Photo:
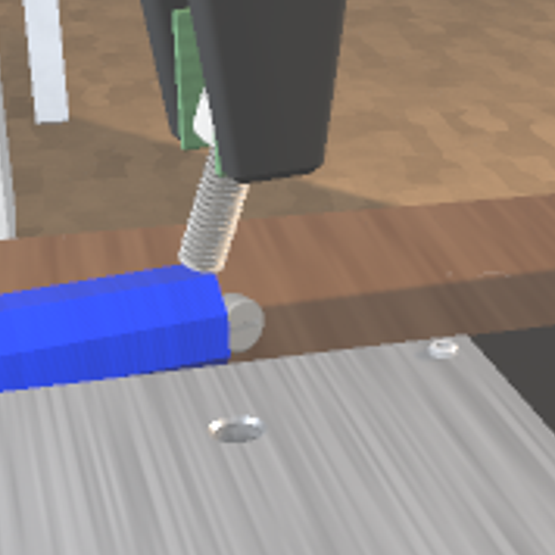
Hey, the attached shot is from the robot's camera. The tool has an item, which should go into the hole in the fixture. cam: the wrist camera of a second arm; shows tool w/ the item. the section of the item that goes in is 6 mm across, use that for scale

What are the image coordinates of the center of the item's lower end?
[200, 262]
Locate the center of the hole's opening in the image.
[237, 429]
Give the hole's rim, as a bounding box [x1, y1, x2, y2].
[212, 418, 262, 440]
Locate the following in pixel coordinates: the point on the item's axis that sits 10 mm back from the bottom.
[222, 191]
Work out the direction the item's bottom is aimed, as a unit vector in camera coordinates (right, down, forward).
[-0.30, 0.82, 0.48]
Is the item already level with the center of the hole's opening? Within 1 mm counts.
no
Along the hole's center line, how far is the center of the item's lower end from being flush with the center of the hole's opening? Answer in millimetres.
24.4 mm
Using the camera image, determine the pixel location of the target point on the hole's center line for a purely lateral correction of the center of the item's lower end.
[228, 256]
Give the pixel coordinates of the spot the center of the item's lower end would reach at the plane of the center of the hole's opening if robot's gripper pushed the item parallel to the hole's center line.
[210, 436]
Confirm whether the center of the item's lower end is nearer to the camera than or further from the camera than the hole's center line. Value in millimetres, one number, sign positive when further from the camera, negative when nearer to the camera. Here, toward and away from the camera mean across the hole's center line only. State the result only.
-1.6
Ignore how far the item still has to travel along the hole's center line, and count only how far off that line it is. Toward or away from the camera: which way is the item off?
Toward the camera
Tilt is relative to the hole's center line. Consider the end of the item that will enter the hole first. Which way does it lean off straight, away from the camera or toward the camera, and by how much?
Away from the camera, 7°
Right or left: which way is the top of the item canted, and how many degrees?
Right, 19 degrees
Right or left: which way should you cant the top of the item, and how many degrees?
Left, 19 degrees
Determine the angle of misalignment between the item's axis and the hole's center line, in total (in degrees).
20°
